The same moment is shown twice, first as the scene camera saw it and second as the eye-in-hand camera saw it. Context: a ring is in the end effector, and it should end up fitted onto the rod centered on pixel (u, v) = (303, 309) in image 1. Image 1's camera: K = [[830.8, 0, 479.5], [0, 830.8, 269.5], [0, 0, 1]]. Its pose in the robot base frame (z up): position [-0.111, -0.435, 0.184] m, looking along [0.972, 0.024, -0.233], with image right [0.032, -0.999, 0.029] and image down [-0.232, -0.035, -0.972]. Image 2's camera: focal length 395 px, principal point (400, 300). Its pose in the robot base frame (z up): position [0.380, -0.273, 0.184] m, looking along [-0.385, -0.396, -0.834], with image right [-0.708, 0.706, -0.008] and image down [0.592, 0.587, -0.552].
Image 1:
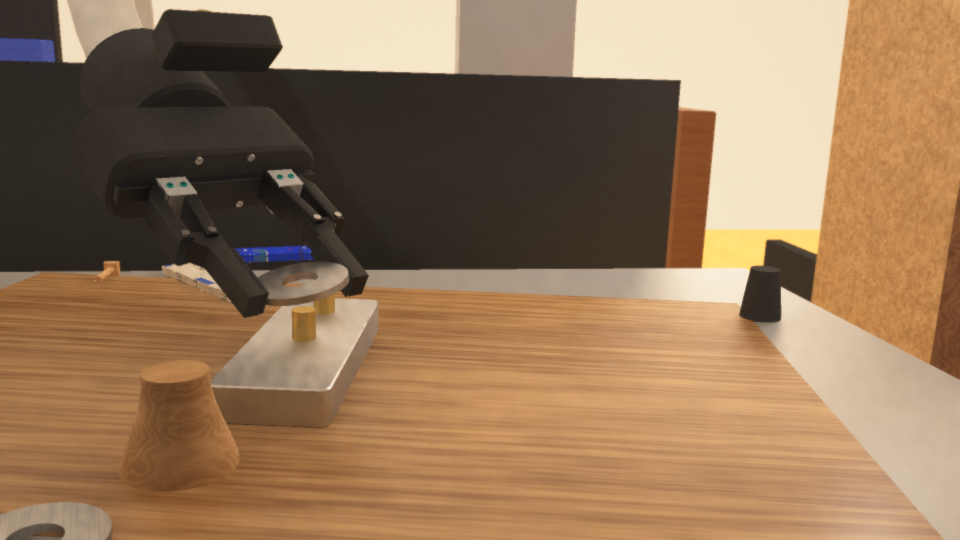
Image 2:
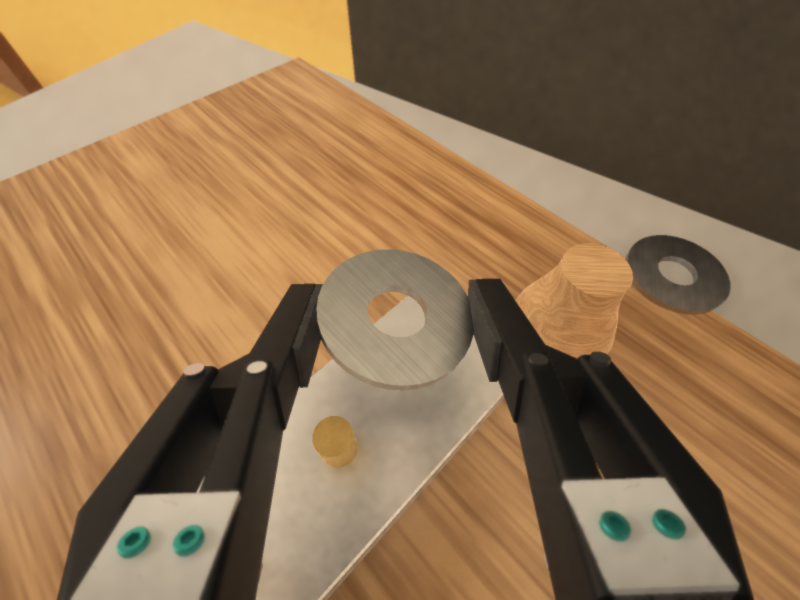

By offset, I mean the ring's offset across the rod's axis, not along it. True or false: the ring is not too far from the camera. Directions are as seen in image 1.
True

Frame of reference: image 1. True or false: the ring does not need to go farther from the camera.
False

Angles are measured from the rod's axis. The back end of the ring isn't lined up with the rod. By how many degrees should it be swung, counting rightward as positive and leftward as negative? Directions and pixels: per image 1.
+9°

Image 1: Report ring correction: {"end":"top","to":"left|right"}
{"end":"top","to":"right"}

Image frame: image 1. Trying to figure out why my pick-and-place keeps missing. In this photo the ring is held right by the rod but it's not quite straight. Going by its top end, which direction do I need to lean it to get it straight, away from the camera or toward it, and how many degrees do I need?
Away from the camera, 6°
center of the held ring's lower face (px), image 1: (300, 286)
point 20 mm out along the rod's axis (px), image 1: (303, 277)
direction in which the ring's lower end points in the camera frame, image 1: [0.10, 0.93, 0.36]
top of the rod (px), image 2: (332, 435)
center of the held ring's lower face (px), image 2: (395, 316)
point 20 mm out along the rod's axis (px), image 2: (323, 419)
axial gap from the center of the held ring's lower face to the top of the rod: 25 mm
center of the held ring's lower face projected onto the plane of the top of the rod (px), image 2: (396, 348)
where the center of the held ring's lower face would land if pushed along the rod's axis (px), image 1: (301, 330)
